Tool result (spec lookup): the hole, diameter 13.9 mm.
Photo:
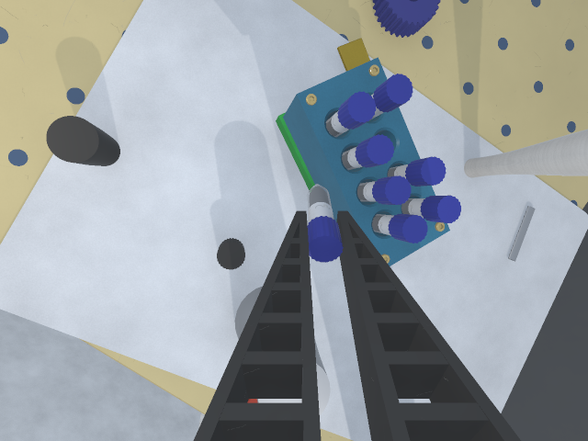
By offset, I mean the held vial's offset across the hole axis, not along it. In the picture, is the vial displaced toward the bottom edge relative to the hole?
Yes
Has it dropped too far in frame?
Yes
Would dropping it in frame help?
No
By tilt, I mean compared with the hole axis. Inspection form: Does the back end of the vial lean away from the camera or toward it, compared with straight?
The back end leans 21° toward the camera.
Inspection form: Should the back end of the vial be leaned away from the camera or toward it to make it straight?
The back end should be leaned 21° away from the camera.
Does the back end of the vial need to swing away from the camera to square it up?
Yes
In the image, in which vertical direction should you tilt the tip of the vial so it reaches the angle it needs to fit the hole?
Down
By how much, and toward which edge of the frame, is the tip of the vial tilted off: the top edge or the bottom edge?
26° toward the top edge
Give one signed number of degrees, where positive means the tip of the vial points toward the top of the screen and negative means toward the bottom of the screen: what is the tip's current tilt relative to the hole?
26
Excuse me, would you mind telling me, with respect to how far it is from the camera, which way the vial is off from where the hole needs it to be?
Too near the camera
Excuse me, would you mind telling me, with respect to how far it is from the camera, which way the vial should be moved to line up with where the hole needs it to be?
Farther from the camera
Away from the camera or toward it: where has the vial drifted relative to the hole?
Toward it
